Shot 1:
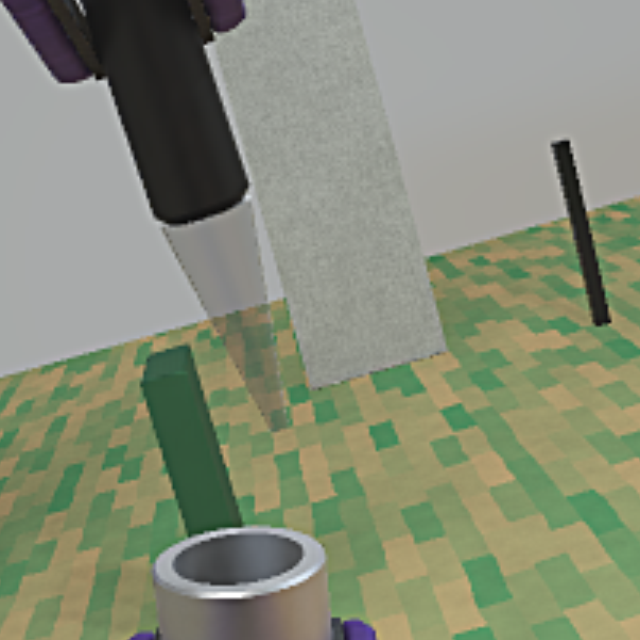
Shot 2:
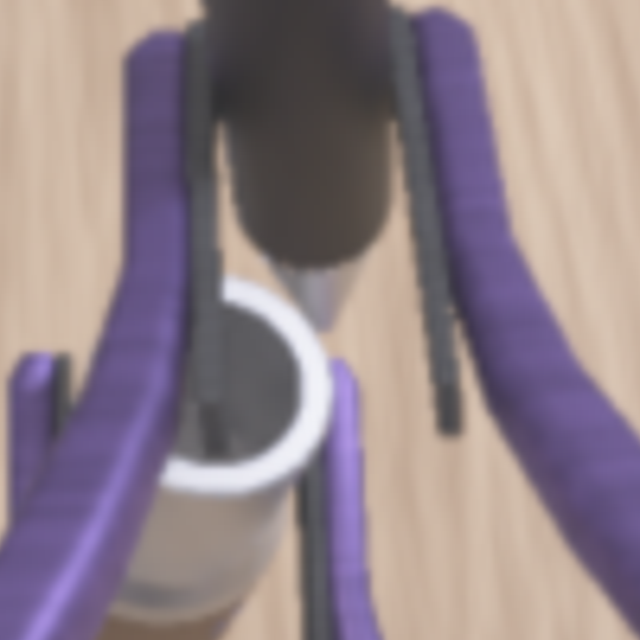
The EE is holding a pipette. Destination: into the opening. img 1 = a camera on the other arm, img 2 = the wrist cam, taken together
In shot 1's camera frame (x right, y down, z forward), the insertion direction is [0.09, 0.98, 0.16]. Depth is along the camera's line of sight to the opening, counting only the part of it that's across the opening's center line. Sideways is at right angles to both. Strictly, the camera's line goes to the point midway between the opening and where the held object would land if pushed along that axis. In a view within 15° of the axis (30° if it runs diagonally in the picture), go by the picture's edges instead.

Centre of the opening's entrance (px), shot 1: [238, 557]
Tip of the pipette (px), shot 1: [279, 428]
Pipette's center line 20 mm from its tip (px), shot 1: [211, 229]
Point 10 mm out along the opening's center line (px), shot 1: [227, 461]
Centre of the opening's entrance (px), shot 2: [212, 381]
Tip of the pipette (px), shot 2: [323, 321]
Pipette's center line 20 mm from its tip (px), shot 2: [313, 214]
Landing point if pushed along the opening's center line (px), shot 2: [287, 388]
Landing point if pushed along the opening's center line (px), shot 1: [291, 554]
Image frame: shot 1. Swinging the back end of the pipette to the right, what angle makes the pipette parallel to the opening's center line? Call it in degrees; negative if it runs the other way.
+13
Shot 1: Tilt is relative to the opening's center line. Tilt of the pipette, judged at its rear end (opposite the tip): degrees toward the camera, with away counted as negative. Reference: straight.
3°
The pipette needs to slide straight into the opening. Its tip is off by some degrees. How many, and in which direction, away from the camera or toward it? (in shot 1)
3 degrees, away from the camera.
